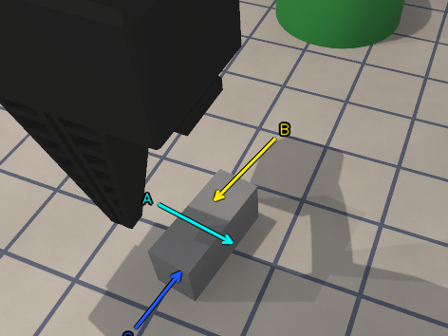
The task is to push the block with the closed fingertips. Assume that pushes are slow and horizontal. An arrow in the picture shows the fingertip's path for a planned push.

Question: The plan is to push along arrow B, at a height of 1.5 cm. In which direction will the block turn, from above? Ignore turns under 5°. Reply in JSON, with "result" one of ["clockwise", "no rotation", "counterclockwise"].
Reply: {"result": "counterclockwise"}
